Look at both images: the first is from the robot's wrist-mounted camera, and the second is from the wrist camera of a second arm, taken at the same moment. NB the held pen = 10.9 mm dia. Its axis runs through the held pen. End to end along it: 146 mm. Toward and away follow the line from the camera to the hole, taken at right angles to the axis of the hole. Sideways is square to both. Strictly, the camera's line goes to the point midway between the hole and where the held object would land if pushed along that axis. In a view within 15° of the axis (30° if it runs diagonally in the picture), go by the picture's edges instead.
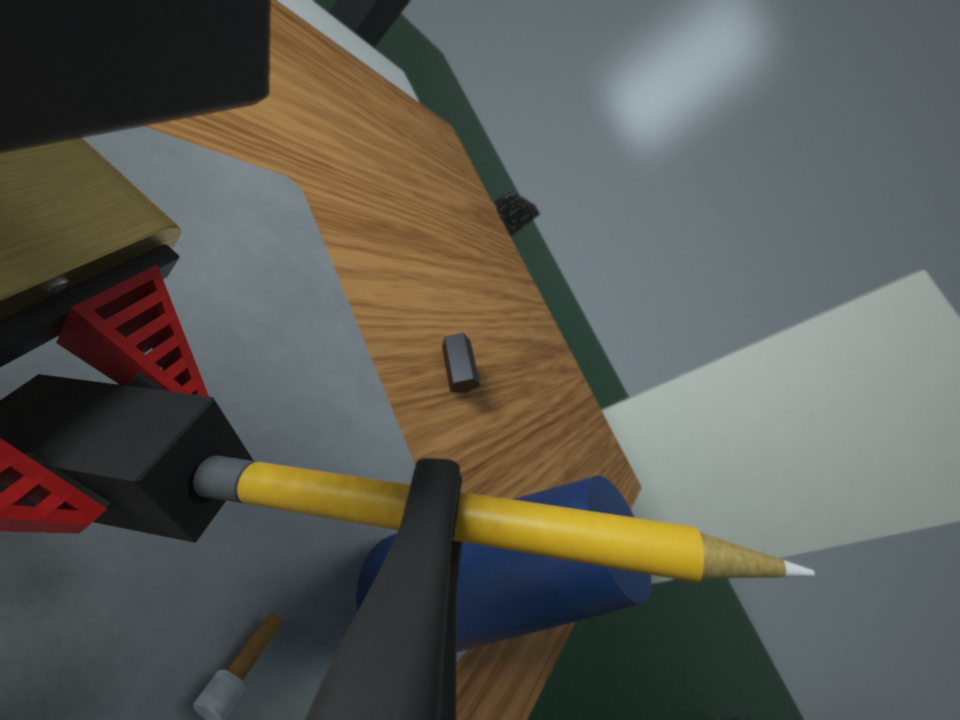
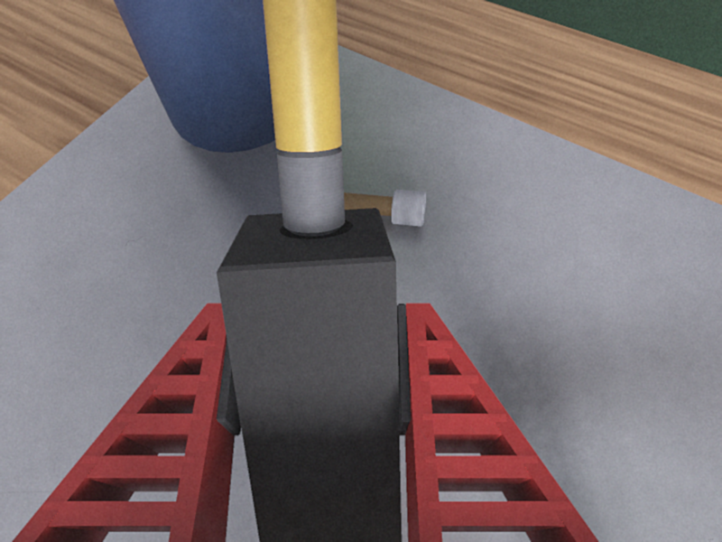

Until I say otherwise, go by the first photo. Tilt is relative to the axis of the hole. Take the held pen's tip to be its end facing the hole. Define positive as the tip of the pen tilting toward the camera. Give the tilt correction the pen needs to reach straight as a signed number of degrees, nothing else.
3
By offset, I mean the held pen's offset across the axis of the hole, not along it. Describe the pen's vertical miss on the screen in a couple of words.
Too far up
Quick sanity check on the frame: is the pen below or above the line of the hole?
Above
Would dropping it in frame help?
Yes
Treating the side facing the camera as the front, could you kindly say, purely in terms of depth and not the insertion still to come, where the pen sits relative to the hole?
In front of it
